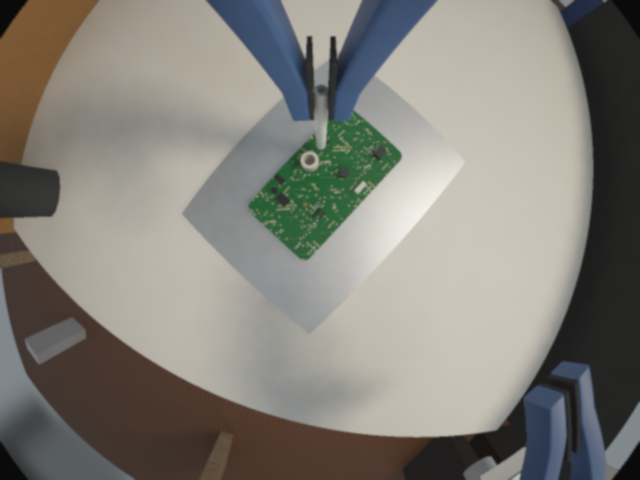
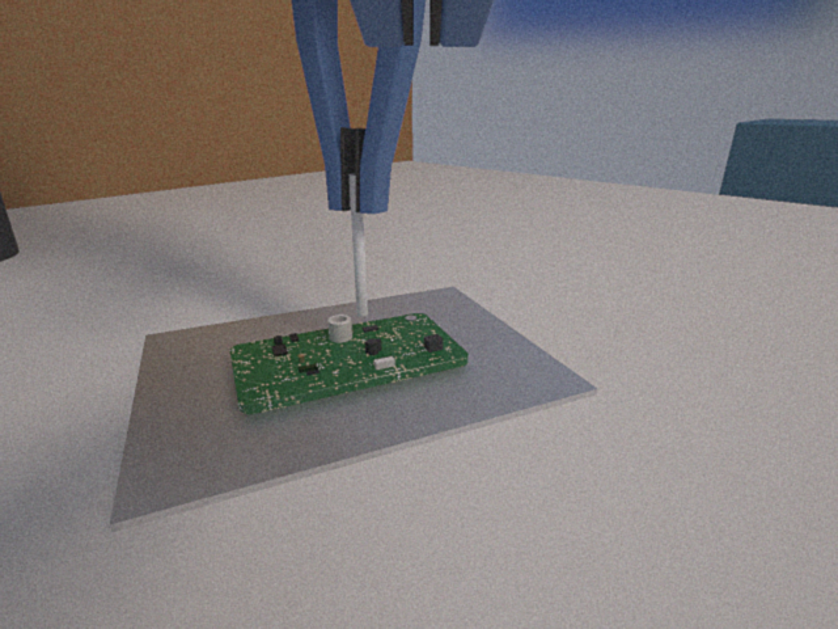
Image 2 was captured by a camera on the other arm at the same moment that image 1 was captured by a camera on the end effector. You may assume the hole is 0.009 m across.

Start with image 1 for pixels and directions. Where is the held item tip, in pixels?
(321, 145)
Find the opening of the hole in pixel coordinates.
(309, 159)
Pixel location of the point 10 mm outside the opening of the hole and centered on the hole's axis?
(308, 156)
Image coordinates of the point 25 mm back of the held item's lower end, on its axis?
(321, 134)
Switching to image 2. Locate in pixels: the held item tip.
(362, 313)
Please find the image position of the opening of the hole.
(339, 319)
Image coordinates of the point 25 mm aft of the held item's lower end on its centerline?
(360, 275)
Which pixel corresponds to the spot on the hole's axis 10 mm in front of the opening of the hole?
(338, 303)
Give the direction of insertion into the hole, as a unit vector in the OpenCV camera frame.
[0.00, 0.91, 0.41]
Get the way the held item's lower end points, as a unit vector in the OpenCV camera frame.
[0.00, 0.91, 0.41]
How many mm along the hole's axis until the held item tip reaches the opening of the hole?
0.1 mm
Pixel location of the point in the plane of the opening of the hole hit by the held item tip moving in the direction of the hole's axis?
(362, 314)
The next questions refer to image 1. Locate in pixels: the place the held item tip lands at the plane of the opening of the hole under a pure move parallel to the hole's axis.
(321, 145)
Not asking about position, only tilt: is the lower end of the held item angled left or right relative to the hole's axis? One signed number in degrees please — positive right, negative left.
0
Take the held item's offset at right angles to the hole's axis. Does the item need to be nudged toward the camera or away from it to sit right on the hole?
Toward it
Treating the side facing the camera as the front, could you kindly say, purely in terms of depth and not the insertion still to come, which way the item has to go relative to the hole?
Toward the front
